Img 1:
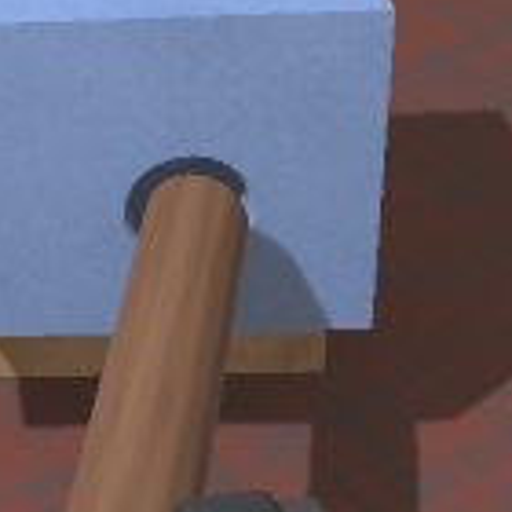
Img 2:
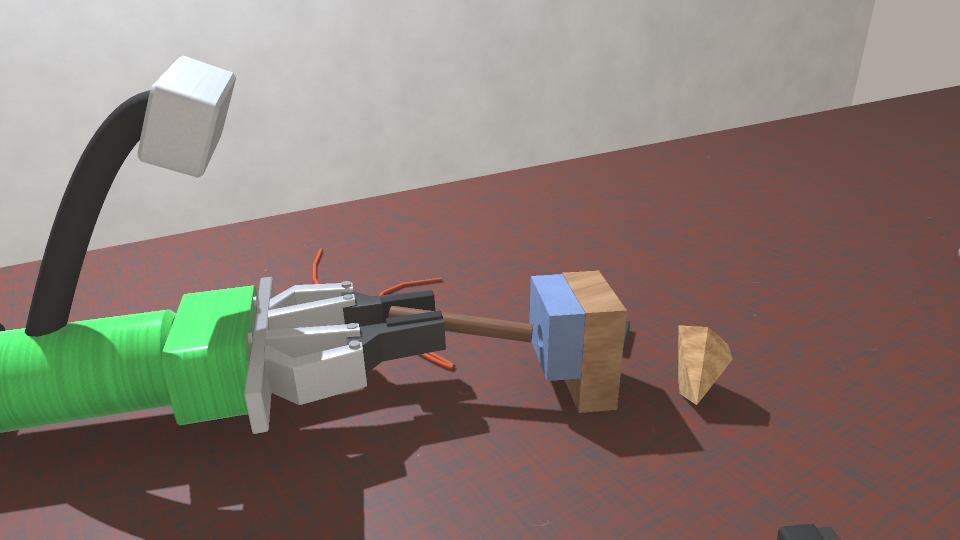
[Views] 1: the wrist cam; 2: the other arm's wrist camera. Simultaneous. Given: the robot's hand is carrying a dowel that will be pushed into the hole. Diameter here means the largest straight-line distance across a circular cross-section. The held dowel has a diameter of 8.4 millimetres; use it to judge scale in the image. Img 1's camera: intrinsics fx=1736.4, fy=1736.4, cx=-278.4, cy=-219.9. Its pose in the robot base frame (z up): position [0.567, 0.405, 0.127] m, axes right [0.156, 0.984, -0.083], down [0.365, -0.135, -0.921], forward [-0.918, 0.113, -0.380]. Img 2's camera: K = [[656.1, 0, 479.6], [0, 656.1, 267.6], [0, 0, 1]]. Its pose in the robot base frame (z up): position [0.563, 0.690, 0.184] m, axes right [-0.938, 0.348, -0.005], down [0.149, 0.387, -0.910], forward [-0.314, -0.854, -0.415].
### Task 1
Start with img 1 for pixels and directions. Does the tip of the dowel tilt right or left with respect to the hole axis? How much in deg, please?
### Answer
Right, 15°
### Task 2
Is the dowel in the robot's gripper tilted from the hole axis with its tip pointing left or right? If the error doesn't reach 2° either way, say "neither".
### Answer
Right
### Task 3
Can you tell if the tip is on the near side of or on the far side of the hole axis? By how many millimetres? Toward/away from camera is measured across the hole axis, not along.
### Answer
Near side, 2.0 mm
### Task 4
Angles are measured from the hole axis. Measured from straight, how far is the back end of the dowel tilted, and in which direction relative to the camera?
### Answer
8°, toward the camera
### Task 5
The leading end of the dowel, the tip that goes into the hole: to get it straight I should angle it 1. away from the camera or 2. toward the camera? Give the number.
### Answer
2
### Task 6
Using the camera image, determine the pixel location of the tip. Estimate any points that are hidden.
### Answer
x=197, y=218
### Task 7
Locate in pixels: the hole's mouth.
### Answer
x=190, y=210
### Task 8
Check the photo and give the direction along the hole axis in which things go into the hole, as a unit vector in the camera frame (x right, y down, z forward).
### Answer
[0.07, -0.39, 0.92]
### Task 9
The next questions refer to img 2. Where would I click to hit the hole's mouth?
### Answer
x=540, y=336
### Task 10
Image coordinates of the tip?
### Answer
x=532, y=333
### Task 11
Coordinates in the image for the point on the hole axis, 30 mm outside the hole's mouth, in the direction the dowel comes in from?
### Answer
x=474, y=341
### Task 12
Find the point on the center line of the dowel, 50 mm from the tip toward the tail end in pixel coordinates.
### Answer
x=424, y=319
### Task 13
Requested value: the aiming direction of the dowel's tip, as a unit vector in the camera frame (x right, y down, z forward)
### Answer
[0.99, 0.12, -0.12]
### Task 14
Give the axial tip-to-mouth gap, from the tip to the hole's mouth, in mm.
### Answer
3.7 mm
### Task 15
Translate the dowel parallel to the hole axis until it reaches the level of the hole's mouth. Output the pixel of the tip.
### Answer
x=540, y=332
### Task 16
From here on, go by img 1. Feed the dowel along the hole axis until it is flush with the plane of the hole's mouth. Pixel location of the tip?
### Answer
x=189, y=191
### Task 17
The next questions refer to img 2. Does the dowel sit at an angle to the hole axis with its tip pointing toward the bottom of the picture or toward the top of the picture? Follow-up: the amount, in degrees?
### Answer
Down, 12°
